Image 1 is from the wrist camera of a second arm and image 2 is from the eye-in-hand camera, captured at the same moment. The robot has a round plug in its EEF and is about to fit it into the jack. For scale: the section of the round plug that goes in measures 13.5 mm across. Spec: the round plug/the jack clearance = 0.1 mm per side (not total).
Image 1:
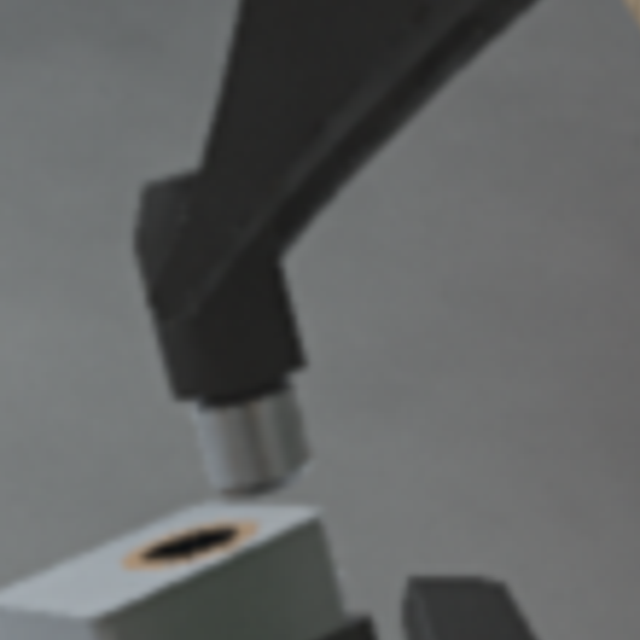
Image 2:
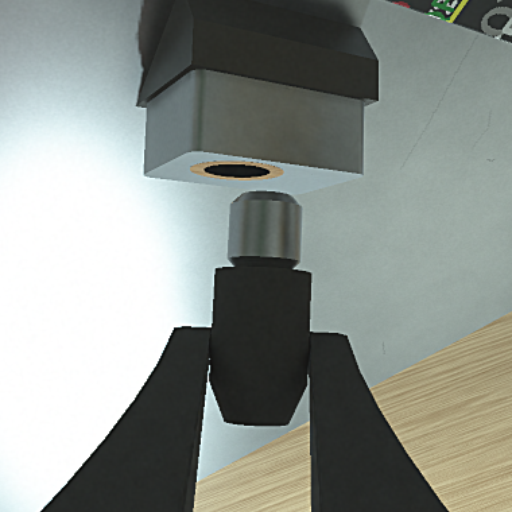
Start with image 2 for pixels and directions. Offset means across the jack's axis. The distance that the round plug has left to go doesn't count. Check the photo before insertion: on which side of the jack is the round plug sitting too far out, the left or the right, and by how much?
The right, 6.0 mm

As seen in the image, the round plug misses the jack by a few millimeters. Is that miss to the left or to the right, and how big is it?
To the right, 6.0 mm

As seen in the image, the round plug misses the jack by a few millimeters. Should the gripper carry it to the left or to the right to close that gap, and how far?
To the left, 6.0 mm

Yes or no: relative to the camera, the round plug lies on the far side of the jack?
No
